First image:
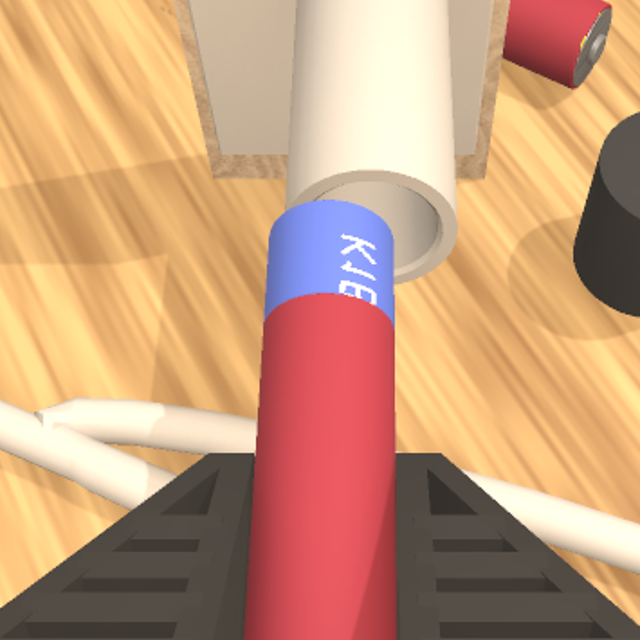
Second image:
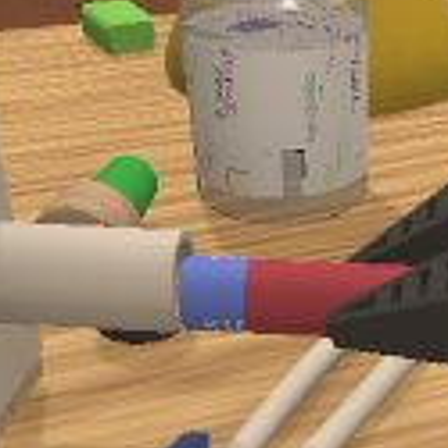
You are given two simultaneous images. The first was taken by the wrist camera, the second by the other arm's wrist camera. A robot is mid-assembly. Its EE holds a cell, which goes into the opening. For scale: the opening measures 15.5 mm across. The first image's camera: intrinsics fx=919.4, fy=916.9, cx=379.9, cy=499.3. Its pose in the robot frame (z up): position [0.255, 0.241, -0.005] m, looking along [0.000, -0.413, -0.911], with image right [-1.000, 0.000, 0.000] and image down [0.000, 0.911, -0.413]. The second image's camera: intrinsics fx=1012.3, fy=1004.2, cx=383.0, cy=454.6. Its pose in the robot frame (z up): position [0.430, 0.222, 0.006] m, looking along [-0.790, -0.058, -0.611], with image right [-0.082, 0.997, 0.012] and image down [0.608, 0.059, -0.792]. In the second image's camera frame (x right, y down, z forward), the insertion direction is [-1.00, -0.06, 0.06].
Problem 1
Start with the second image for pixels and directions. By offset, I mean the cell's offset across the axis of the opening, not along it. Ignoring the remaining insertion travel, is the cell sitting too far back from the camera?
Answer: No.
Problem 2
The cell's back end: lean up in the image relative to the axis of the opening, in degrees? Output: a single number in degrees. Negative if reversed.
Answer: 0
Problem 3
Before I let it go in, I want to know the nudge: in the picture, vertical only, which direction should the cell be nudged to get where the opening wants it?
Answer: Up
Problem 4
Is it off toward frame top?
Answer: No
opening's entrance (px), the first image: (371, 233)
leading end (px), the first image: (331, 241)
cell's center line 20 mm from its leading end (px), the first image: (327, 390)
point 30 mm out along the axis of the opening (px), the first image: (369, 465)
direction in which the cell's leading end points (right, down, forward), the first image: [0.00, -0.91, 0.41]
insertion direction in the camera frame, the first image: [0.00, -0.91, 0.41]
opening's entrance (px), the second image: (185, 282)
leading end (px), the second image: (186, 292)
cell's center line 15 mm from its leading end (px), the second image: (263, 296)
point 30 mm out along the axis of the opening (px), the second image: (337, 289)
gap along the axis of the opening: 1.2 mm
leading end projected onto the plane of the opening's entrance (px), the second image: (180, 292)
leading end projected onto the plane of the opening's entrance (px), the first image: (331, 232)
